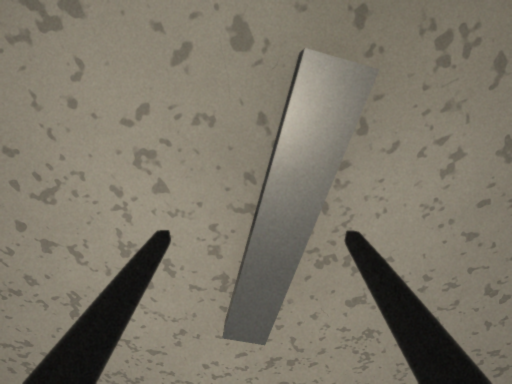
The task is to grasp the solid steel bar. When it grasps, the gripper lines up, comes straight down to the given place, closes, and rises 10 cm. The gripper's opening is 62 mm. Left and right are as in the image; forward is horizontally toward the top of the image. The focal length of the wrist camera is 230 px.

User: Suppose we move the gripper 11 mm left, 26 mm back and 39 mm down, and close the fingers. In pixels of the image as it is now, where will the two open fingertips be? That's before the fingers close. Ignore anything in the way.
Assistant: [181, 232] and [293, 232]

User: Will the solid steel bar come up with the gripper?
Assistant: No.

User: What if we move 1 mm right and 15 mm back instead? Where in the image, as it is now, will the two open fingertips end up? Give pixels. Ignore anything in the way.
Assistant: [178, 267] and [341, 268]

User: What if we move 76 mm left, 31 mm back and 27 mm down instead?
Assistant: [52, 252] and [170, 253]

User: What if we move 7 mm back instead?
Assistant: [173, 252] and [342, 252]

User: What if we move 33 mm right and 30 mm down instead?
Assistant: [262, 198] and [393, 198]

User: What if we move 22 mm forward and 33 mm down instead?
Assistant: [188, 150] and [327, 150]

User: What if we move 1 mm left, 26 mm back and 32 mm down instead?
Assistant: [197, 240] and [314, 240]

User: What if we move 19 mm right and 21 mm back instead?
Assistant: [226, 279] and [385, 280]
